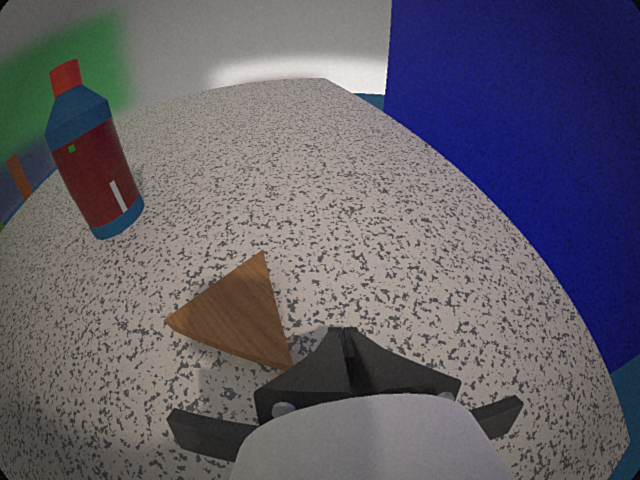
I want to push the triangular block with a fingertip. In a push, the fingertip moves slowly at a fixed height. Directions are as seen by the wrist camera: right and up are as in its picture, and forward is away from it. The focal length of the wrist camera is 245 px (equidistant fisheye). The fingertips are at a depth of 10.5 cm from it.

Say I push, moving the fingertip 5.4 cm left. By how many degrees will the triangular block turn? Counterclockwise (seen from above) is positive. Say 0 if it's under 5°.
-49
